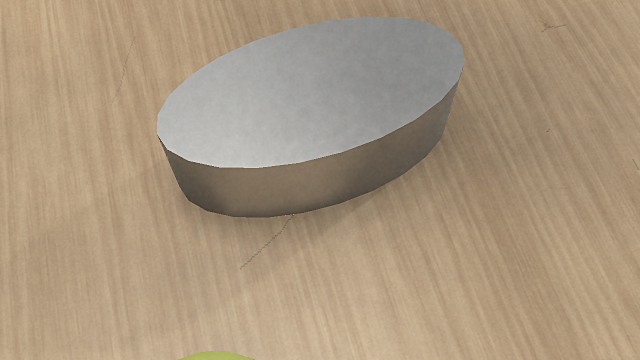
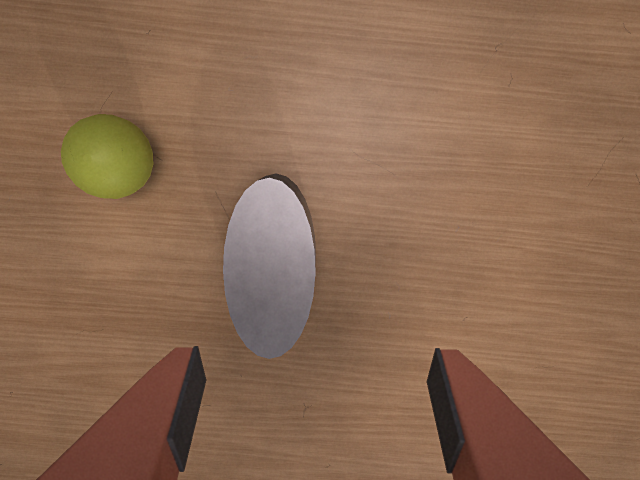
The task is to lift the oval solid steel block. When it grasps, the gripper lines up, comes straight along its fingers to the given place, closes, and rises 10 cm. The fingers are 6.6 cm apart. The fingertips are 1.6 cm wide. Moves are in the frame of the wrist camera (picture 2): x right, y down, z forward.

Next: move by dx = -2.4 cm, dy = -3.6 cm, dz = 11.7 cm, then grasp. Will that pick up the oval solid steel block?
Yes.

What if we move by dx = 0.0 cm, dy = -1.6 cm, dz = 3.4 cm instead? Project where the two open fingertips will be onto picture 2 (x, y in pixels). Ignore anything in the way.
(227, 294) and (407, 296)

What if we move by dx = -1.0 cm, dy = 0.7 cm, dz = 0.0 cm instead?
(168, 386) and (396, 387)

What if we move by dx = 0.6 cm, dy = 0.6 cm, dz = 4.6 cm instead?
(248, 345) and (415, 346)

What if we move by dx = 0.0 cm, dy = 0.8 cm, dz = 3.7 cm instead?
(229, 357) and (405, 359)

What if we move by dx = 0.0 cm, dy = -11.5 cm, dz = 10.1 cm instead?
(255, 88) and (381, 90)

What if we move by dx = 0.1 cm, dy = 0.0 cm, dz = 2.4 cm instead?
(225, 343) and (416, 344)
